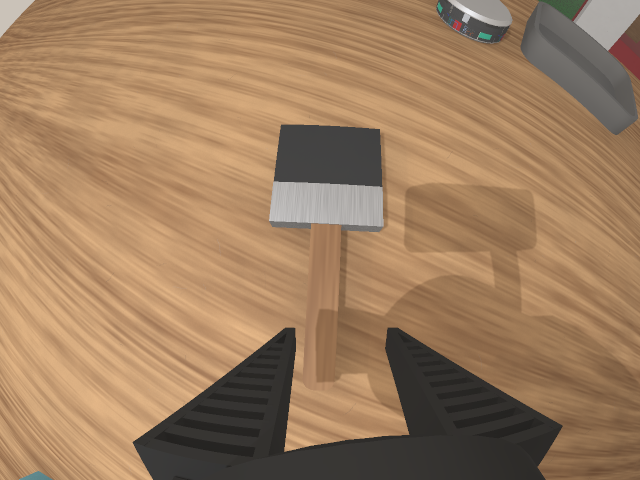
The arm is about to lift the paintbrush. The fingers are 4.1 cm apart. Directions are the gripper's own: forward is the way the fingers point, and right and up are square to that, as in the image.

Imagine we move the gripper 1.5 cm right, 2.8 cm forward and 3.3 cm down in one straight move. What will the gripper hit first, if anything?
The paintbrush

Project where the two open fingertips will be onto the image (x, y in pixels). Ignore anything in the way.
(326, 364) and (396, 362)

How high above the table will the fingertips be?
0.7 cm
